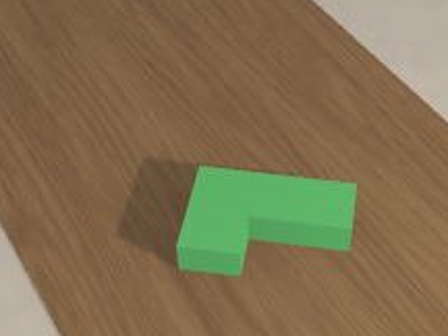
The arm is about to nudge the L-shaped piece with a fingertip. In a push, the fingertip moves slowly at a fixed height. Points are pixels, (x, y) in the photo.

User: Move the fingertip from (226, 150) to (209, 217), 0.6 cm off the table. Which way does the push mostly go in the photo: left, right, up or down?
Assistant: down

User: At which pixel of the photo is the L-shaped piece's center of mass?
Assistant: (260, 215)

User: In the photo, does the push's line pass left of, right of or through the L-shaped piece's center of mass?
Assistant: Left of it

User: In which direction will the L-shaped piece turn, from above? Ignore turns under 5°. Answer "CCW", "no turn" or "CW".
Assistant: CCW
